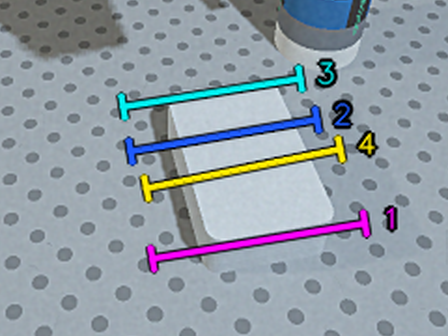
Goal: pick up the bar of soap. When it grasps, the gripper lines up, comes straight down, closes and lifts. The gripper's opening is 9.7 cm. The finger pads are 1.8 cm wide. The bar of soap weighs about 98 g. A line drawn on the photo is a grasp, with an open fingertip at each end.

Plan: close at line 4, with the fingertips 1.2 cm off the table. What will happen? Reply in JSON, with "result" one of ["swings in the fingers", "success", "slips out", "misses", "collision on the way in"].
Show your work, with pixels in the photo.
Open fingertips: (146, 188) and (340, 149)
Way in: clear.
The fingers overlap it by 1.4 cm from their tips.
Width at the pads: 5.6 cm
Once gripped, the pads press on it head-on.
Weight: about 98 g
Center of mass: (242, 168), 0.1 cm horizontally from the middle of where it's gripped
The pads can hold that.
Answer: {"result": "success"}
